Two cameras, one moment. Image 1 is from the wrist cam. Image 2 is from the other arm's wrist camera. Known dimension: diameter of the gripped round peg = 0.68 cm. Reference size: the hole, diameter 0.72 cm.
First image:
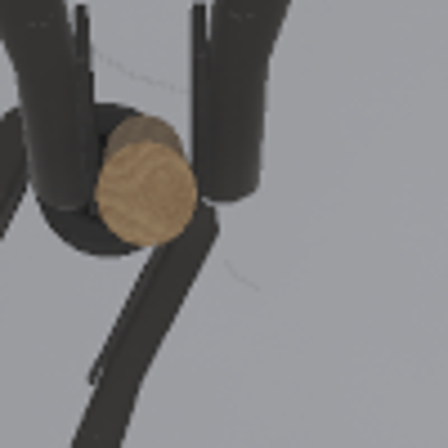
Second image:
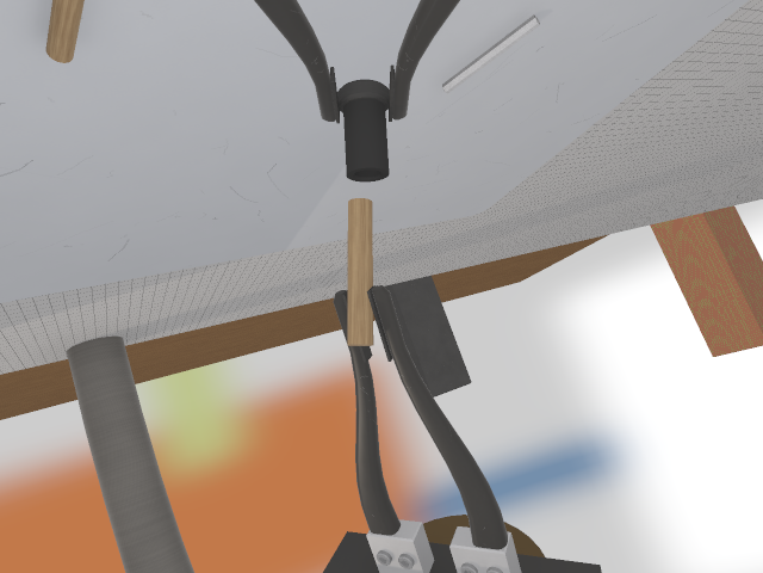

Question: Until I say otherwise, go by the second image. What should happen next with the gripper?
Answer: Swing the gripped round peg's rear end 3° to the right and 4° away from the viewer, pivoting on its tip. Move the gripped round peg 2.5 mm to the right and 3.1 mm toward the viewer. Then guide it straight in.
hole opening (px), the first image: (103, 177)
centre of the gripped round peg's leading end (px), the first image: (144, 156)
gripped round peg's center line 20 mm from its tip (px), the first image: (145, 173)
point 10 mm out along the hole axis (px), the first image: (101, 174)
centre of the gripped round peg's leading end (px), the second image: (360, 202)
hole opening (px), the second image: (367, 175)
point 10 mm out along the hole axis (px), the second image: (369, 211)
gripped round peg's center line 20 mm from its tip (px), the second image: (360, 273)
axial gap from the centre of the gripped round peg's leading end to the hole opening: 6.6 mm
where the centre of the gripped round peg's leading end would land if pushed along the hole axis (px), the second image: (358, 179)
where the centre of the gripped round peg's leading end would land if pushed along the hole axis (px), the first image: (144, 158)
